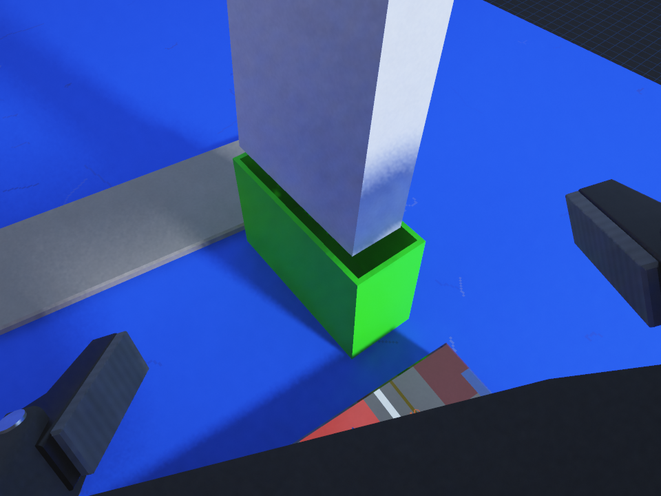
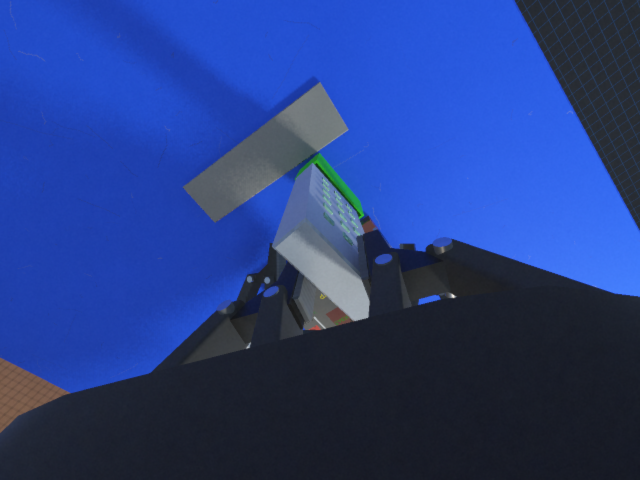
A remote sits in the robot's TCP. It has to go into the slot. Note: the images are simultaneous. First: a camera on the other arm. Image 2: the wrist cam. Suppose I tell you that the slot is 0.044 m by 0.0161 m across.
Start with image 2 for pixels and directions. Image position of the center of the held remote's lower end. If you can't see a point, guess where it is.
[327, 194]
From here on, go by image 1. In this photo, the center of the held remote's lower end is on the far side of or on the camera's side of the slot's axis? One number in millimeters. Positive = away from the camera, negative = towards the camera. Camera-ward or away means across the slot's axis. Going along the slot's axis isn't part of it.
2.4
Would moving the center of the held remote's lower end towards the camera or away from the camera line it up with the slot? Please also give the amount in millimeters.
2.4 mm towards
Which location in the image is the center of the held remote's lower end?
[315, 186]
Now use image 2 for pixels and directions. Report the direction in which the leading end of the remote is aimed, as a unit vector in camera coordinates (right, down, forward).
[-0.05, -0.40, 0.92]
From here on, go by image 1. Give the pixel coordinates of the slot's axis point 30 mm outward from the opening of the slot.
[321, 81]
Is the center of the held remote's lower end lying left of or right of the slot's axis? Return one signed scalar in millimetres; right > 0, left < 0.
-1.7
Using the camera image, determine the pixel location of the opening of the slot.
[322, 197]
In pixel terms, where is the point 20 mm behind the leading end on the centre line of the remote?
[319, 113]
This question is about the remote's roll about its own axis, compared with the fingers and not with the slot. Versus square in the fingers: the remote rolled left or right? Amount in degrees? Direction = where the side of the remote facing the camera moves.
21° right
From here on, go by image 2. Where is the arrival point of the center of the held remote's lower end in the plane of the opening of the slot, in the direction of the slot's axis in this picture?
[327, 194]
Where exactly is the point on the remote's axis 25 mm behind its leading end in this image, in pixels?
[328, 207]
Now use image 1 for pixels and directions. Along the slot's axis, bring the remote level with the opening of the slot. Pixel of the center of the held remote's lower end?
[315, 189]
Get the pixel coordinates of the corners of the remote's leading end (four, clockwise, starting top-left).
[244, 149], [284, 130], [394, 229], [352, 254]
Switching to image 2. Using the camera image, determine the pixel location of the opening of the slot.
[330, 198]
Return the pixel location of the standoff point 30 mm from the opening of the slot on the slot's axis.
[329, 214]
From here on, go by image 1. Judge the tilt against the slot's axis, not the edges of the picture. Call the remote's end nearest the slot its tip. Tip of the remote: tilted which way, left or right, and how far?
3° to the left
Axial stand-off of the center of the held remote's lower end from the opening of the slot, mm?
0.9 mm
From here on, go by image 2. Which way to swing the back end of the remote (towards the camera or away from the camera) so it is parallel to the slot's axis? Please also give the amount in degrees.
1° away
